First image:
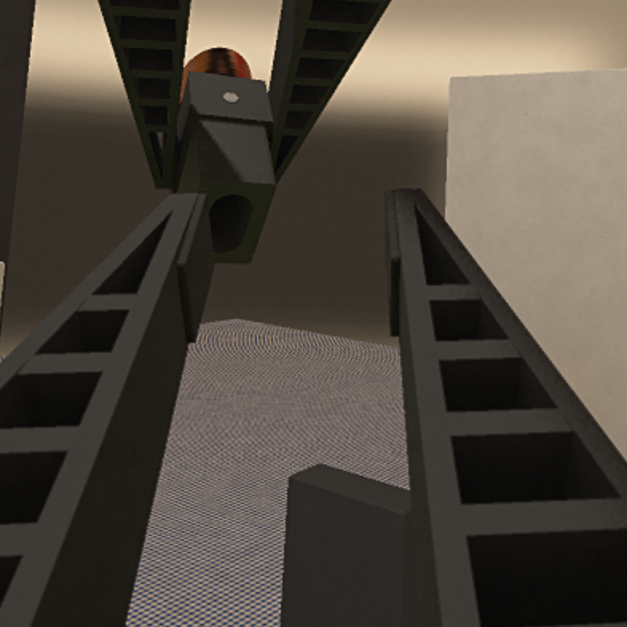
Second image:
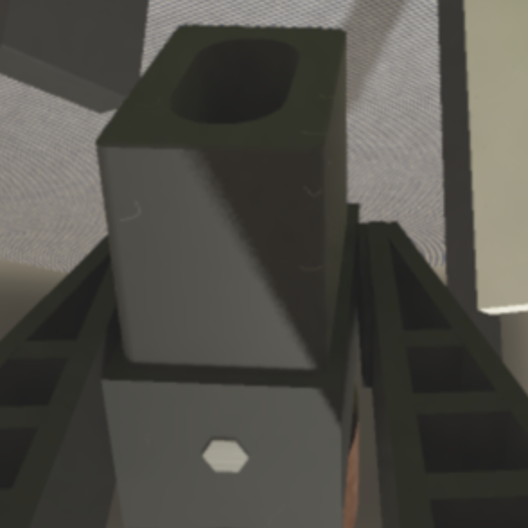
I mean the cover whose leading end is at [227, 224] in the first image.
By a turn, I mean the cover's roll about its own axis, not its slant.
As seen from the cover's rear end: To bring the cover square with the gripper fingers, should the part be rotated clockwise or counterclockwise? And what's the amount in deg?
6 degrees clockwise
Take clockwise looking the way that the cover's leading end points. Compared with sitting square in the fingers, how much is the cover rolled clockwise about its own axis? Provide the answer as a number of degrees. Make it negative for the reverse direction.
-6
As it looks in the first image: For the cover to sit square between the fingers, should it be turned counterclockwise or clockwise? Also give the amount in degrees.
6 degrees counterclockwise
